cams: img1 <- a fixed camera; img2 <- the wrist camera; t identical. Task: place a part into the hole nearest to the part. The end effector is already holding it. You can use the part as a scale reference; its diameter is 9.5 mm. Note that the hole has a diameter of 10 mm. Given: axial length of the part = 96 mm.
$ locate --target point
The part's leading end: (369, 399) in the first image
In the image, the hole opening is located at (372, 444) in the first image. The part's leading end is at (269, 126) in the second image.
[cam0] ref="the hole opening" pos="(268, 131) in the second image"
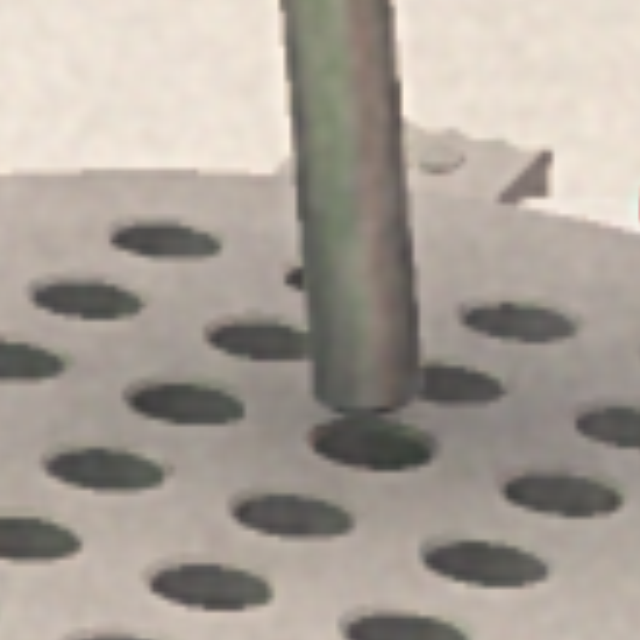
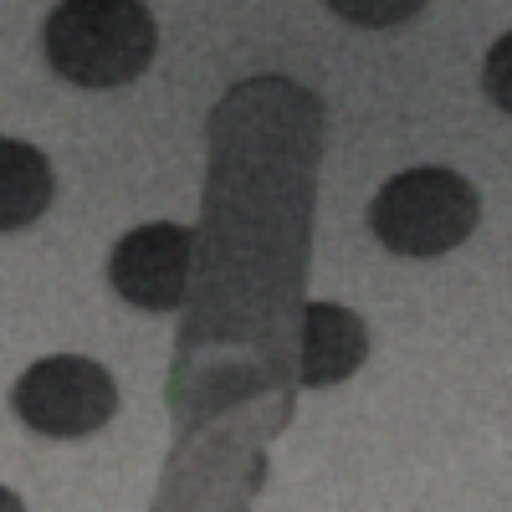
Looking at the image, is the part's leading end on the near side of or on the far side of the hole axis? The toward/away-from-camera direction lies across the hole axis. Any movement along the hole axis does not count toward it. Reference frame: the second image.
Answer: near side

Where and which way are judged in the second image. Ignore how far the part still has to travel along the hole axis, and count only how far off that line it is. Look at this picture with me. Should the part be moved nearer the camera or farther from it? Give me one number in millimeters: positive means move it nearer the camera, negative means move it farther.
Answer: -2.4 mm
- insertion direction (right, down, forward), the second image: [-0.05, -0.58, 0.82]
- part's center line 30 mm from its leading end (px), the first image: (342, 68)

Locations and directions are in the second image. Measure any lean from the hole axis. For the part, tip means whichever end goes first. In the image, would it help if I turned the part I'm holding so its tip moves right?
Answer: No

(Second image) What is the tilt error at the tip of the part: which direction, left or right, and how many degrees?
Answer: Right, 8°
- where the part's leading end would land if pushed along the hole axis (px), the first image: (366, 433)
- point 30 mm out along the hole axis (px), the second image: (297, 330)
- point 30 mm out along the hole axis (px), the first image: (401, 116)

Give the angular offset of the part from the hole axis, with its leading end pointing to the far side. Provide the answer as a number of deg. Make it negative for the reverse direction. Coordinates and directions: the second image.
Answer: 4

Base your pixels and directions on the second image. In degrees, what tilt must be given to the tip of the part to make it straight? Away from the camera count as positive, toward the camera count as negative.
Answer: -4°
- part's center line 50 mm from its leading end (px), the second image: (220, 460)
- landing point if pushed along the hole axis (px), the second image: (266, 108)
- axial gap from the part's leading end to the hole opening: 3.1 mm
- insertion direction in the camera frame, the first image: [-0.02, 0.94, 0.34]
